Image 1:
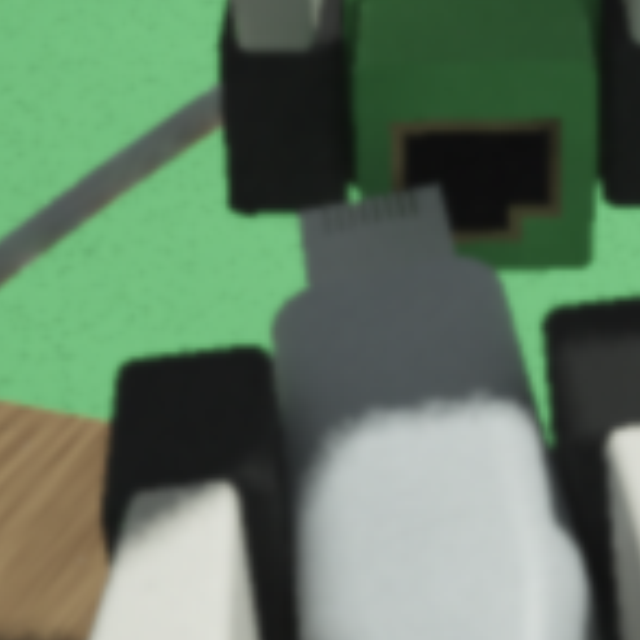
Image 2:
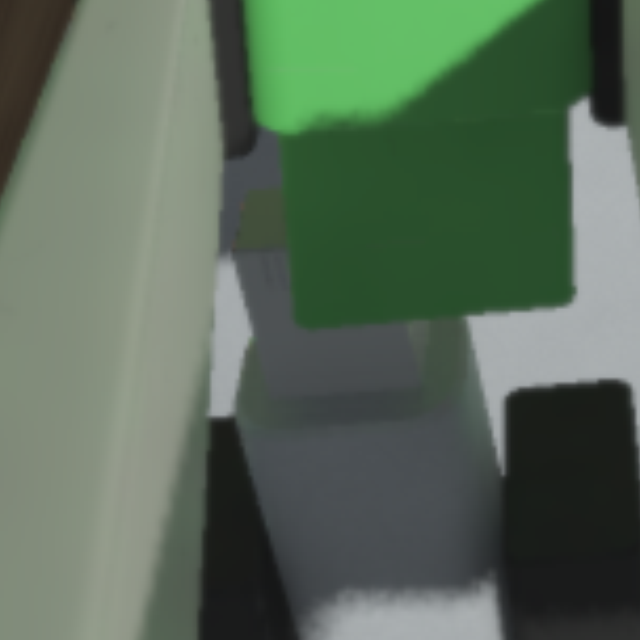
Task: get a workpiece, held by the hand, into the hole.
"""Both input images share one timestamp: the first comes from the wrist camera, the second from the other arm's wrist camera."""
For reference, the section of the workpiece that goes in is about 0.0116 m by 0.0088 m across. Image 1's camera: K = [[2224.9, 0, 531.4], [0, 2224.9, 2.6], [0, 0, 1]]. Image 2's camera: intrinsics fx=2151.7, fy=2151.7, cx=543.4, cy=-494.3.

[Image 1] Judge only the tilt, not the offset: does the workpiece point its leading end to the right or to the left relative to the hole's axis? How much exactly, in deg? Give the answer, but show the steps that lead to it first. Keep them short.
Leading end at (373, 231)
30 mm back along its center line: (416, 461)
If it were straight, that would be at (361, 426)
The difference has a component of 55.3 px to the right
At about 14.5 px/mm, that's 55.3 / 14.5 = 3.8 mm
Its rear end leans asin(3.8 / 30) = 7° that way, so its leading end points to the left
So: 7 deg left

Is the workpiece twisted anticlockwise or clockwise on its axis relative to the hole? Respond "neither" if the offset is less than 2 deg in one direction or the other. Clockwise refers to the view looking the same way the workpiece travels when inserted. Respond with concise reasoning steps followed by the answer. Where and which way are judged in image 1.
Across its leading end, its midline runs from (303, 245) to (443, 217)
Matched to the hole, that would run from (302, 237) to (444, 225)
So it's rolled about 8° anticlockwise
So: anticlockwise

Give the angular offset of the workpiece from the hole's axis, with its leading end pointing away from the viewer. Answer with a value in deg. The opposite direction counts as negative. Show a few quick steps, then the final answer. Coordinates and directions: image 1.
If it were straight, the workpiece would be seen about 26° from end-on
It's seen about 33° from end-on
Its rear end leans 33 - 26 = 7° away from the viewer, so its leading end points toward the viewer
So: -7

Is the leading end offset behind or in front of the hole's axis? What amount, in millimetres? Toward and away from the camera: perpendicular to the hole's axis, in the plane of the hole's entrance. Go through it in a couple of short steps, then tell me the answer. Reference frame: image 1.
Image 1: leading end at (373, 231), hole at (476, 169)
Image 2: leading end at (314, 212), hole at (430, 232)
Let g be the gap along the axis, d the offset away from image 1's camera, and s the offset to the right in image 1
s ≈ -8.3 mm
In image 1 it looks 4.7 mm out along the axis: 0.42 g + 0.91 d + 0.05 s = 4.7
In image 2 it looks -2.0 mm out along the axis: 0.8 g - 0.6 d - 0.02 s = -2.0
Solving: g = 1.1 mm, d = 5.1 mm
So: 5.1 mm behind
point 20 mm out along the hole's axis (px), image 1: (481, 284)
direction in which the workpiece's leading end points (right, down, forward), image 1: [-0.16, -0.44, 0.88]
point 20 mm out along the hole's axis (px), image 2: (443, 458)
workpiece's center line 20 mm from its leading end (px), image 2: (363, 408)
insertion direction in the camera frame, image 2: [-0.03, -0.95, -0.31]
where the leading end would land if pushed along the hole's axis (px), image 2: (313, 200)
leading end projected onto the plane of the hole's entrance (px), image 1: (374, 225)
